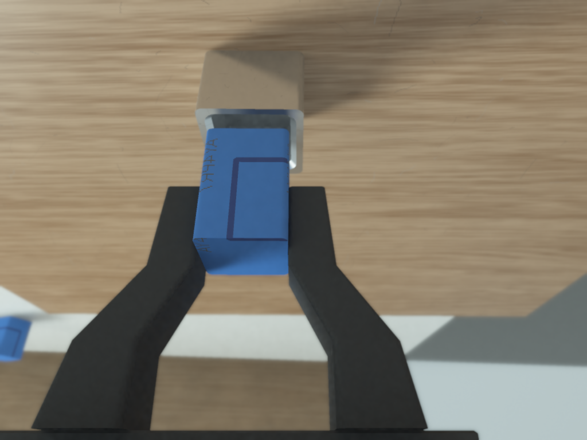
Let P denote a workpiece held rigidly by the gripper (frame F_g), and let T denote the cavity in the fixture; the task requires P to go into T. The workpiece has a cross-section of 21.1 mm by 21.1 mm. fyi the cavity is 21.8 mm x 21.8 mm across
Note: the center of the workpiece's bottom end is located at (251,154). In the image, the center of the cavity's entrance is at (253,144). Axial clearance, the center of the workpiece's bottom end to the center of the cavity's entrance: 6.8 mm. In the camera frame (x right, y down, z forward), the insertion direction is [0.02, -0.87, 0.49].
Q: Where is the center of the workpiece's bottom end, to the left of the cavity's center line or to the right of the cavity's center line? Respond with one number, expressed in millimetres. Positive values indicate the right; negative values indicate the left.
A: -0.4

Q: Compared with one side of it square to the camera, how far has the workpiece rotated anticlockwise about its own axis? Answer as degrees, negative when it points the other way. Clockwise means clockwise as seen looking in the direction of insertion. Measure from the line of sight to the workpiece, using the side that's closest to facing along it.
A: 7.1

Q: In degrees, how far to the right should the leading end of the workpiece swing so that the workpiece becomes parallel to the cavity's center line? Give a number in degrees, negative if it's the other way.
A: 0.9

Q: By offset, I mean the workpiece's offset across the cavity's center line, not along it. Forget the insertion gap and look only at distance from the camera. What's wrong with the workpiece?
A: Too close to the camera.

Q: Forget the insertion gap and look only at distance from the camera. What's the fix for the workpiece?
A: Move it away from the camera.
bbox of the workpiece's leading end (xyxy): [206, 128, 289, 176]
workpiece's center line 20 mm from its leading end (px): (246,217)
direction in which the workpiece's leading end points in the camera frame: [0.00, -0.87, 0.49]
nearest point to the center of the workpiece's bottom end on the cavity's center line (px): (251,163)
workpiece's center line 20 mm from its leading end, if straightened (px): (245,217)
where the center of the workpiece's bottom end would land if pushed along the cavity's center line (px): (252,135)
